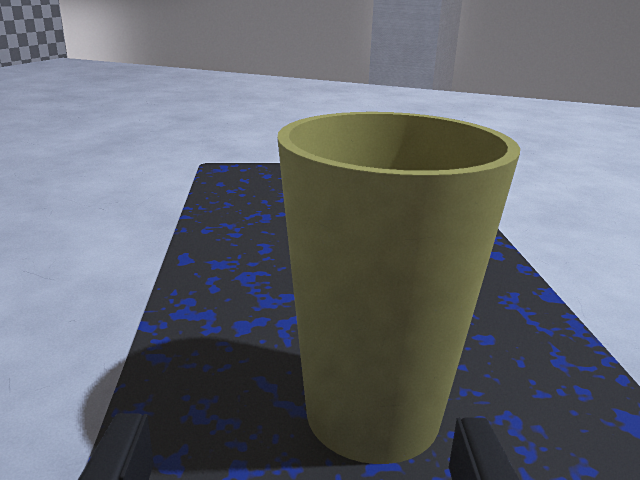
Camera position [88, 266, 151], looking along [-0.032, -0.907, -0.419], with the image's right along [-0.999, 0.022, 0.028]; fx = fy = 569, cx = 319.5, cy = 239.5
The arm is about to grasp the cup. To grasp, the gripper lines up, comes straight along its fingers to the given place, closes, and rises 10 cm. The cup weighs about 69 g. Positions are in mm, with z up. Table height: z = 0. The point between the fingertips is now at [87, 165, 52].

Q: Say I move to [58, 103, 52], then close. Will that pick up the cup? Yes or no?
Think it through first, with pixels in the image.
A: Open fingertips: [282, 303] and [493, 307]
Their height above the table: 52 mm
Way in: clear.
The fingers overlap it by 24 mm from their tips.
Width at the pads: 60 mm
Once gripped, the pads press on it about 10° from head-on.
Weight: about 69 g
Center of mass: [382, 295]
The pads can hold that.
Answer: Yes
